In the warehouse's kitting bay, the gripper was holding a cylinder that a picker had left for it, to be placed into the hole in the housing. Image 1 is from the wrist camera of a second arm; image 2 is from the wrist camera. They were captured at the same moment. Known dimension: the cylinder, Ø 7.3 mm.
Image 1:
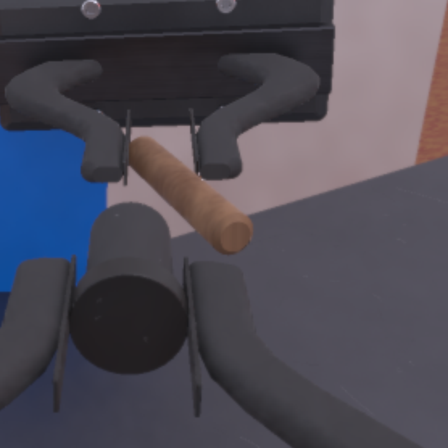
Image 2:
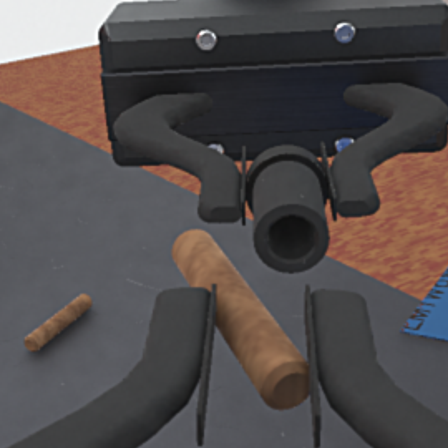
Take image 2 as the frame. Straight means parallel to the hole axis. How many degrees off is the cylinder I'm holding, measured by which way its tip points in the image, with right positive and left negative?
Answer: -20°
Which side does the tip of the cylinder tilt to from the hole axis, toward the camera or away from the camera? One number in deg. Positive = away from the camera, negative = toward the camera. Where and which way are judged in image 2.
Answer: 0
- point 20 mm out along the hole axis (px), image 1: [131, 187]
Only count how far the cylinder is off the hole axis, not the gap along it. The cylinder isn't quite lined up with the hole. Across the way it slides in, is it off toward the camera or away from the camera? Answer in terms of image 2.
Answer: away
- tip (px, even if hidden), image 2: [191, 247]
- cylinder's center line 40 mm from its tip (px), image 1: [145, 156]
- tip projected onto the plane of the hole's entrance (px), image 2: [191, 243]
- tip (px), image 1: [235, 236]
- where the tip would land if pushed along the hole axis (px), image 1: [236, 240]
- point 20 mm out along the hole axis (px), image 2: [297, 297]
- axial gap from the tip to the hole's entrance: 0.001 m
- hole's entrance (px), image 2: [291, 239]
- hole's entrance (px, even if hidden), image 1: [130, 238]
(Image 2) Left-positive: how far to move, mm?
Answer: -17 mm
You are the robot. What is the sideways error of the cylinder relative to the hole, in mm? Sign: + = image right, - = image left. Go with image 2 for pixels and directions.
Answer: -17 mm
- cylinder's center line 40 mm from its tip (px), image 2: [282, 377]
